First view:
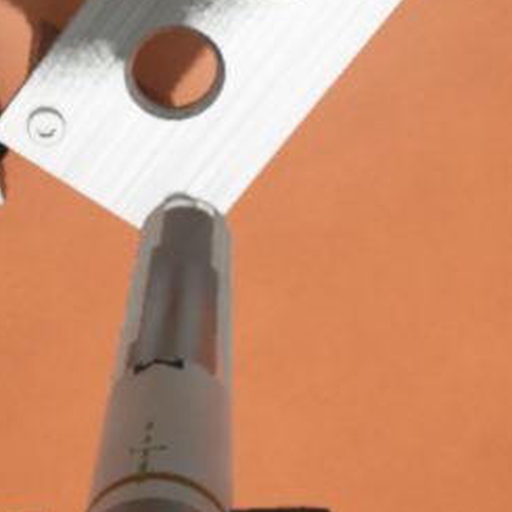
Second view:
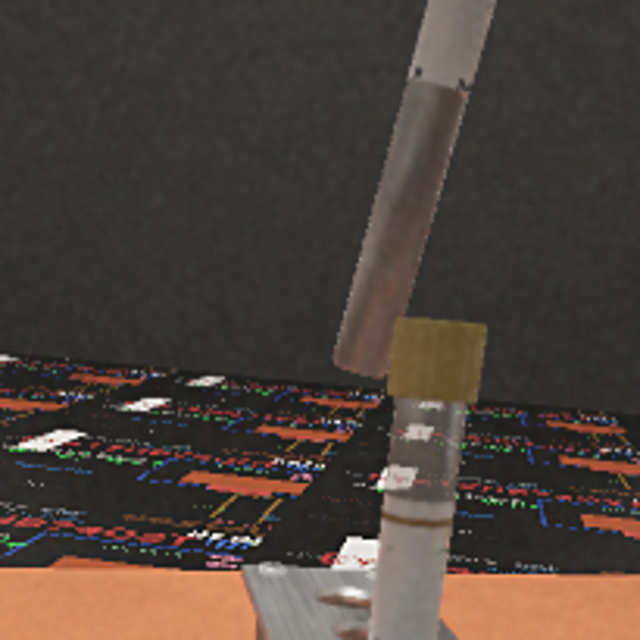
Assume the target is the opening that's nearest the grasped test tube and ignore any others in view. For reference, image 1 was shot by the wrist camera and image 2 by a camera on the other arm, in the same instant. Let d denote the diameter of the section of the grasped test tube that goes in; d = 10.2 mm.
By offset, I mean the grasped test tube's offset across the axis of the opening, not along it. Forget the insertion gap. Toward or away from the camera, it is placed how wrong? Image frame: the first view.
Too far away from the camera
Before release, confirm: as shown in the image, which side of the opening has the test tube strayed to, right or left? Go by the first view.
Left
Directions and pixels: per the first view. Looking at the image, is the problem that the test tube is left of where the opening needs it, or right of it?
It's left of it.
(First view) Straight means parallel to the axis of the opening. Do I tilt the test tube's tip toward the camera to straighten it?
Yes.
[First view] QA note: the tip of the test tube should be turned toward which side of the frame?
Left
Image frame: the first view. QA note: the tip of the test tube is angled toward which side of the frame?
Right
